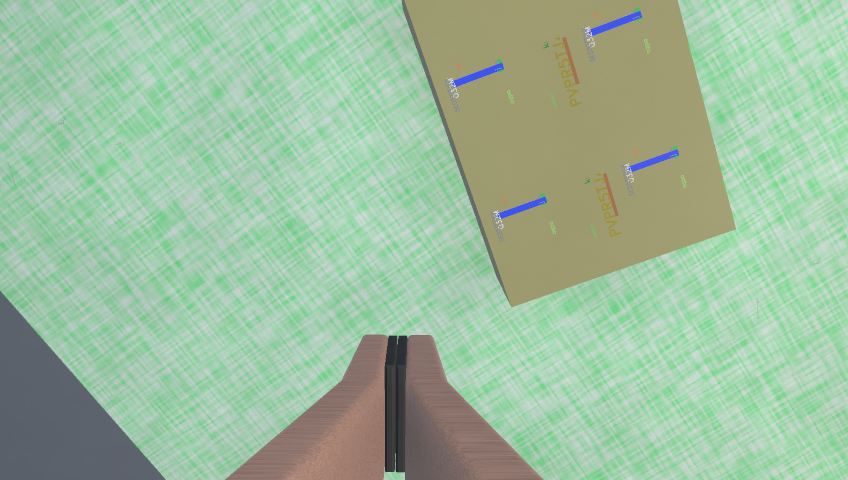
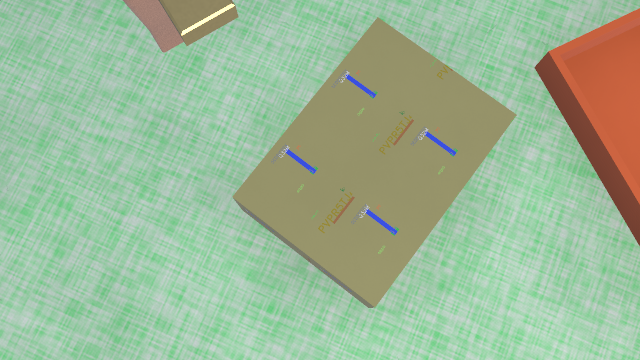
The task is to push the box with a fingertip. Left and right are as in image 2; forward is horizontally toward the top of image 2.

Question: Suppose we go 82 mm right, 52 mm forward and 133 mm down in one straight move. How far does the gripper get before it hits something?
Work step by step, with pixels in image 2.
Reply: Path of the gripper's tip: [179, 22] to [371, 40]
Height above the table: 153 mm to 19 mm
After 135 mm, a finger hits the box at [366, 31].
Answer: About 135 mm
